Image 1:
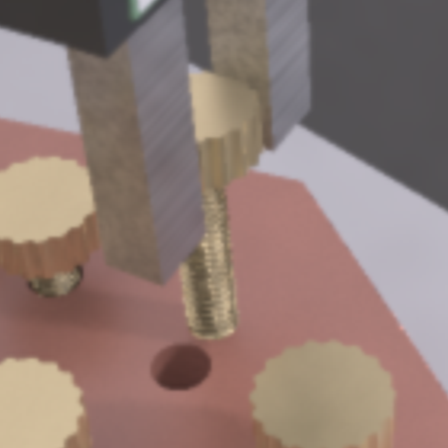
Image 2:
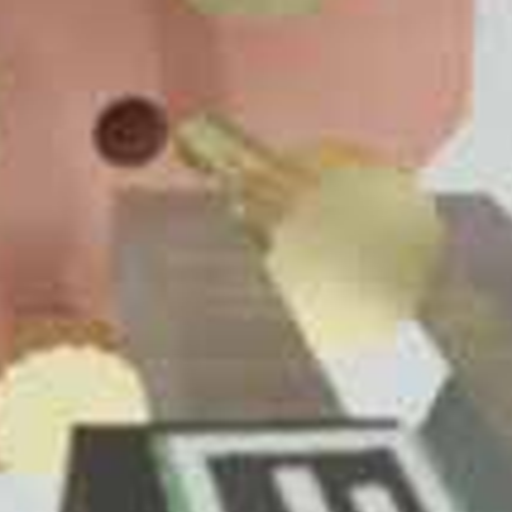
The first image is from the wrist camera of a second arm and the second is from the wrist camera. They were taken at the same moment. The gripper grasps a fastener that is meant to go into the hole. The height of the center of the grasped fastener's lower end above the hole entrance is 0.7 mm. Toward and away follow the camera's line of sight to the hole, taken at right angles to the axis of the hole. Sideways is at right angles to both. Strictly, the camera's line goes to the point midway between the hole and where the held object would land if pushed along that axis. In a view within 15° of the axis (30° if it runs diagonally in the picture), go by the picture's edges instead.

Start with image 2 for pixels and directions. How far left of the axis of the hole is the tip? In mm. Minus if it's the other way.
-7
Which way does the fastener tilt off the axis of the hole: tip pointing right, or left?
Left
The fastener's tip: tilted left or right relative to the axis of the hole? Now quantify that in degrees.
Left, 9.2°
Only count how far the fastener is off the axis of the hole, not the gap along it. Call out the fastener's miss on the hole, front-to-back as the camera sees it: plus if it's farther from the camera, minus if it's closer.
+5 mm
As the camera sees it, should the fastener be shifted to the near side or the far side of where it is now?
the near side
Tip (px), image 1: (213,324)
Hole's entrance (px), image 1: (180,366)
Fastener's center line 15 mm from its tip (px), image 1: (204,245)
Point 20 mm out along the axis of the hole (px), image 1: (166,275)
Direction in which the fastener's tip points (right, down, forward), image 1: [0.01, 0.68, 0.73]
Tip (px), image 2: (204,141)
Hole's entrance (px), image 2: (130,133)
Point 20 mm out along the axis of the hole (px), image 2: (164,204)
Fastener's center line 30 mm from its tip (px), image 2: (314,230)
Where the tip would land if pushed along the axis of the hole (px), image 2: (202,138)
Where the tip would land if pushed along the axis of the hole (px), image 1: (213,327)
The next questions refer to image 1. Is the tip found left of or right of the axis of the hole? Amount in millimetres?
Right, 6 mm
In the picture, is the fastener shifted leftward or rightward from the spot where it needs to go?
It's shifted rightward.
